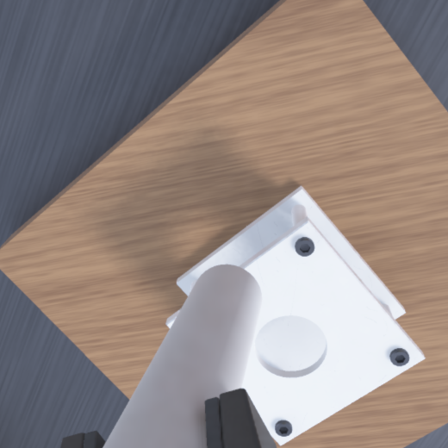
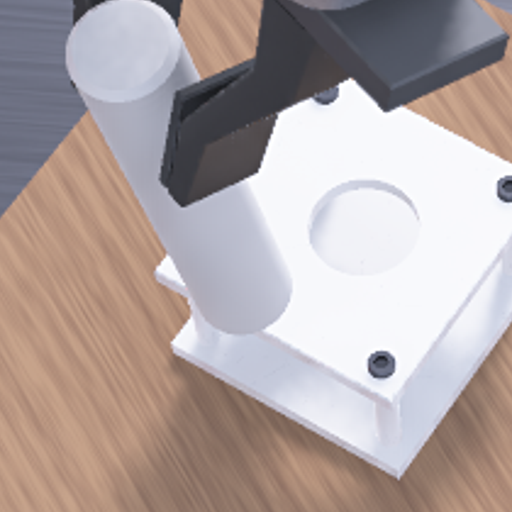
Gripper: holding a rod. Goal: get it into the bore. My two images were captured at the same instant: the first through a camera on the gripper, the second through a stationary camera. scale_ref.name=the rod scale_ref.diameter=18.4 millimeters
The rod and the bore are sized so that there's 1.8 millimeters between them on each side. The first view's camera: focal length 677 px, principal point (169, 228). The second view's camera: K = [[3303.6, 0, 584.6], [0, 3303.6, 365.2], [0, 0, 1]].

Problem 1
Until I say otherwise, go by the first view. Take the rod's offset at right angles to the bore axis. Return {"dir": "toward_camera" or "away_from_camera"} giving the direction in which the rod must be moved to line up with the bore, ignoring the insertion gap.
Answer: {"dir": "away_from_camera"}

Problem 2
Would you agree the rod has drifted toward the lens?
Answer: Yes

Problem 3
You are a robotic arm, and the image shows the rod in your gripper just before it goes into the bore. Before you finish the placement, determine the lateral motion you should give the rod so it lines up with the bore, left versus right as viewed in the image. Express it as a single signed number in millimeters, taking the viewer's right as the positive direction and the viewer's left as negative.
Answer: +17.6 mm

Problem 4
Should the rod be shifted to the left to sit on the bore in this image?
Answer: No

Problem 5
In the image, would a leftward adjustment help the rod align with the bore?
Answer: No

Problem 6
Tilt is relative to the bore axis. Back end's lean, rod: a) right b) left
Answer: b

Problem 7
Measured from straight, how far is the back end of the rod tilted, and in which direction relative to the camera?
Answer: 8°, toward the camera

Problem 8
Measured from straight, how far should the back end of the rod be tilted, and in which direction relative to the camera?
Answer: 8°, away from the camera
